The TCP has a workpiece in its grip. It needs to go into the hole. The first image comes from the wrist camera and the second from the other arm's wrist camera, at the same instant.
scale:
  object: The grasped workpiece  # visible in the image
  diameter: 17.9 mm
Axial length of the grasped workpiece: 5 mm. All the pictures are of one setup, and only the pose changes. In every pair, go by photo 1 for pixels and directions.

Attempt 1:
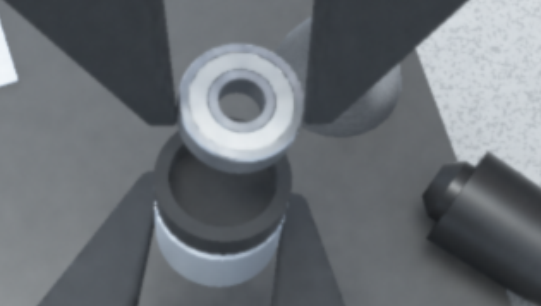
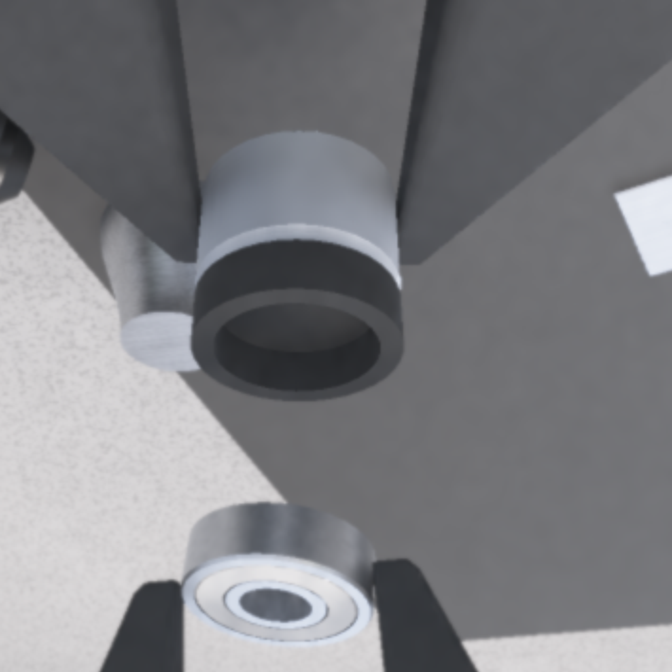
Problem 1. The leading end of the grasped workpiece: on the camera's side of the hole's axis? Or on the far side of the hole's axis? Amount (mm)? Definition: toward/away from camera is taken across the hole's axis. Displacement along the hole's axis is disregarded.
1.4 mm to the camera's side
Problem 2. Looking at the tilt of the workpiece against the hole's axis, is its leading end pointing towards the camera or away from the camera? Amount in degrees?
8.4 degrees away
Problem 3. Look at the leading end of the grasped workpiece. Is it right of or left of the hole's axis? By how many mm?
1.2 mm right
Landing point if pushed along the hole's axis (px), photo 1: (228, 185)
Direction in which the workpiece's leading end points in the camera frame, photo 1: [-0.05, 0.34, 0.94]

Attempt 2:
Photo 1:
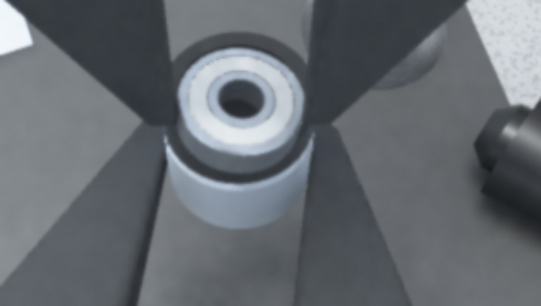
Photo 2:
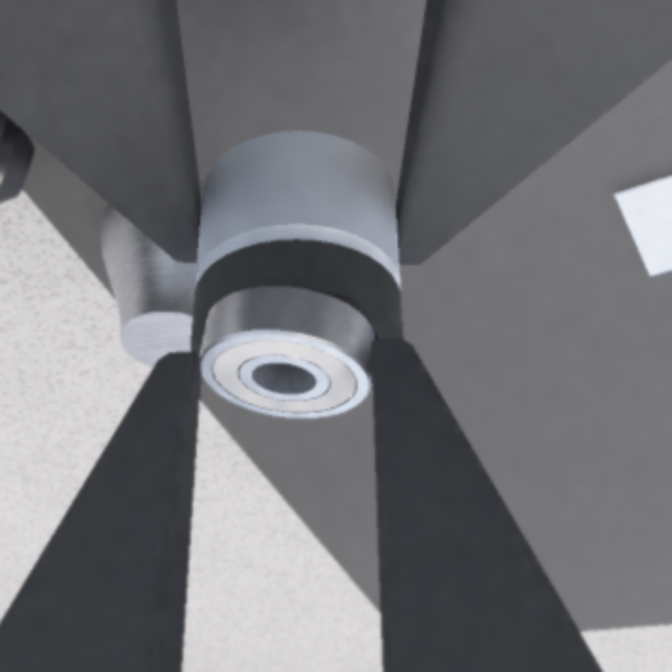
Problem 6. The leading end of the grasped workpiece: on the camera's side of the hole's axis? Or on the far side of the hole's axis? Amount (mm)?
5.0 mm to the camera's side
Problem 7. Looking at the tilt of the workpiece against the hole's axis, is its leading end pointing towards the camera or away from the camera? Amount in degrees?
0.3 degrees towards
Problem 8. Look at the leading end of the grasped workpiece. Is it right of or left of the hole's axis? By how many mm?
0.1 mm left
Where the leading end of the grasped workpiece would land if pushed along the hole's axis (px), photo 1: (237, 123)
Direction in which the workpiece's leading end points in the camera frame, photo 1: [-0.04, 0.51, 0.86]

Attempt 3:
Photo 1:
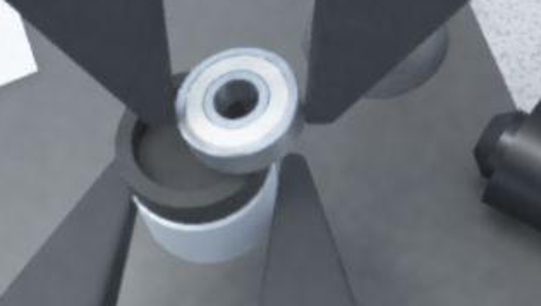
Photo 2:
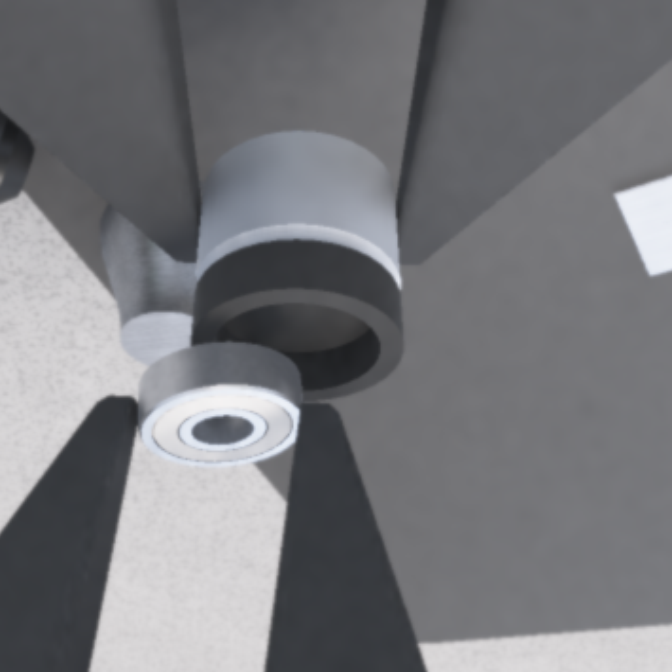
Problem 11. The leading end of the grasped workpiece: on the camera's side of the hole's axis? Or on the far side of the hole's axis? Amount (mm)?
1.7 mm to the camera's side
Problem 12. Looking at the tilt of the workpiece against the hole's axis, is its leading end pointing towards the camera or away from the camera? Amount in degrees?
1.8 degrees towards
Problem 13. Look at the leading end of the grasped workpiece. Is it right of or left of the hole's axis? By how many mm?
8.3 mm right
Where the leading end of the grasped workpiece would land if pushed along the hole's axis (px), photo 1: (247, 131)
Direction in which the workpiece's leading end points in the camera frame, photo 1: [0.28, 0.48, 0.83]

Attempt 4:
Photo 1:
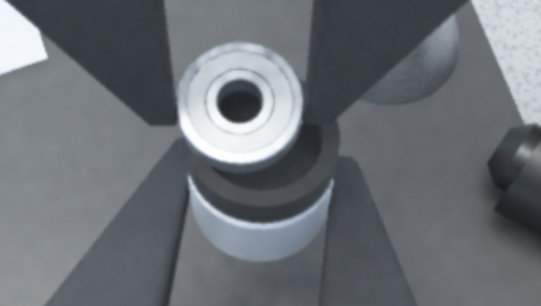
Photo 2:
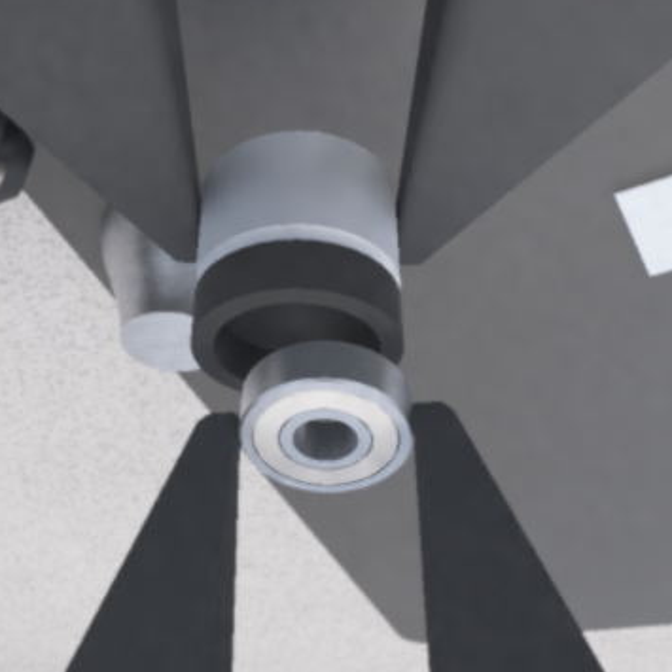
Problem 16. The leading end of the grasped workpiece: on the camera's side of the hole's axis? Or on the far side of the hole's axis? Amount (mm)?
0.1 mm to the far side
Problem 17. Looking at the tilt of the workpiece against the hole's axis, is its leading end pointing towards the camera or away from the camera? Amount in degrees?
13.3 degrees away
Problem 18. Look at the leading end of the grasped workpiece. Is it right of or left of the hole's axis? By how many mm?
3.2 mm left
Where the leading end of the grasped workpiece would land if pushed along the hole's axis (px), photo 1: (240, 134)
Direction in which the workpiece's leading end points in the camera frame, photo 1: [0.08, 0.27, 0.96]

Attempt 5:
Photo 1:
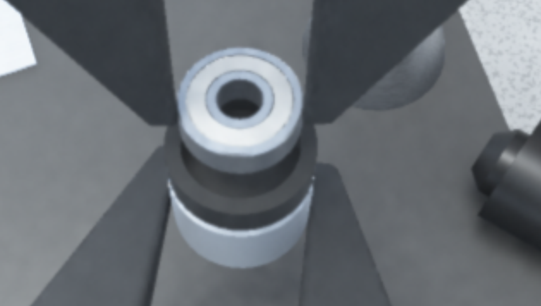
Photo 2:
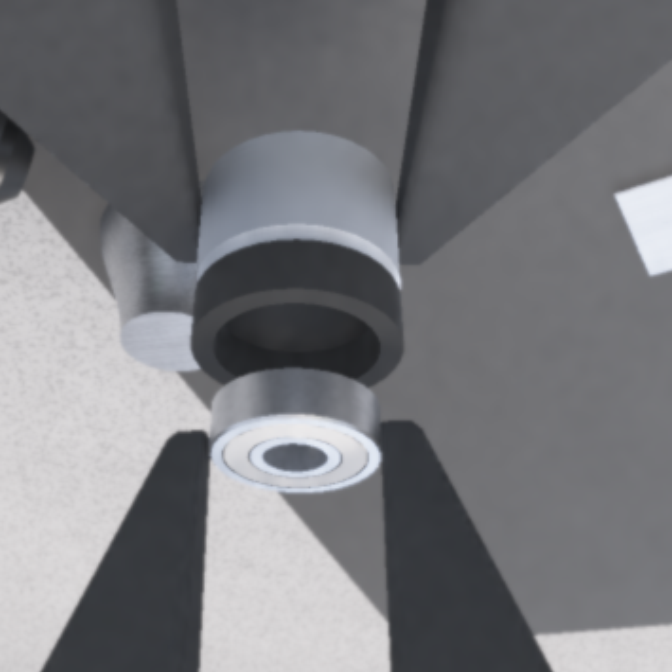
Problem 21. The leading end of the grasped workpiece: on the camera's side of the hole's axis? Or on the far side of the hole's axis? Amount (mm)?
0.0 mm
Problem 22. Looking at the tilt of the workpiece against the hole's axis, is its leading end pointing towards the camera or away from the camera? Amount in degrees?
0.0 degrees
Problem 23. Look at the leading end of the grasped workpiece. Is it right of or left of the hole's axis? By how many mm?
0.0 mm
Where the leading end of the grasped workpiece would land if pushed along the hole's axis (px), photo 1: (240, 143)
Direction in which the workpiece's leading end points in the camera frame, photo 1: [0.07, 0.48, 0.87]
